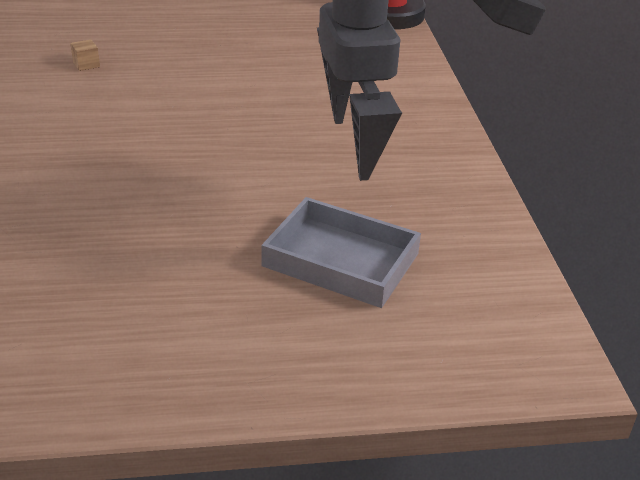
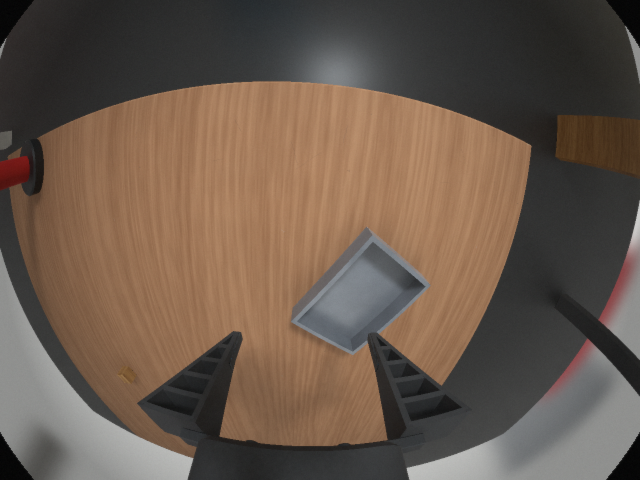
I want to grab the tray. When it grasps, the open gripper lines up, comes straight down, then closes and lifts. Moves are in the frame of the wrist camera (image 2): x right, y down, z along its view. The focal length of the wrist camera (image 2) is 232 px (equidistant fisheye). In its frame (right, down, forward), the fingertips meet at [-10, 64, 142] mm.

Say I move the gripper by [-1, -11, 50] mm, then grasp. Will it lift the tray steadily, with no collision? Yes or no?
No

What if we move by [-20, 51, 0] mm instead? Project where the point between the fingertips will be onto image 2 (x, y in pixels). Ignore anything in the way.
[278, 397]

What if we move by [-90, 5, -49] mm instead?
[144, 360]
